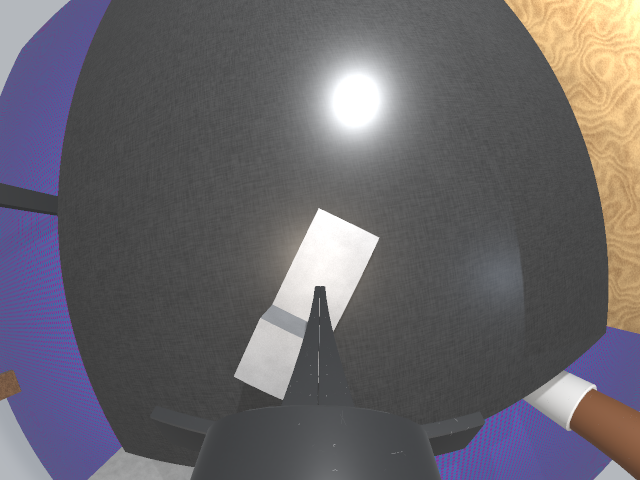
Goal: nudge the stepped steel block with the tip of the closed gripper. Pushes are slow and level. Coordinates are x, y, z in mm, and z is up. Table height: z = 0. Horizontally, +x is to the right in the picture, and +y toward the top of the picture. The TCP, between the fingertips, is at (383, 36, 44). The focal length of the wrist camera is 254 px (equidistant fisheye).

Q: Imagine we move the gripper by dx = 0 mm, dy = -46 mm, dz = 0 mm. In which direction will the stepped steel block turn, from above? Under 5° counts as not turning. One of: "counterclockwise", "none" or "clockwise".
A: clockwise

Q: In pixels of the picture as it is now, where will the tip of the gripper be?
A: (320, 349)

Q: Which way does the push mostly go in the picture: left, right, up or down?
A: down

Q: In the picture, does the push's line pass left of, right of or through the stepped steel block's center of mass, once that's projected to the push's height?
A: Right of it

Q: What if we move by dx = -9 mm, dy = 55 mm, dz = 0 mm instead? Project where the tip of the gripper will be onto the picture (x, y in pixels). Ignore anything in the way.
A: (306, 208)

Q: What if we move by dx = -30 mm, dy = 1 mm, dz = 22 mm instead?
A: (270, 290)
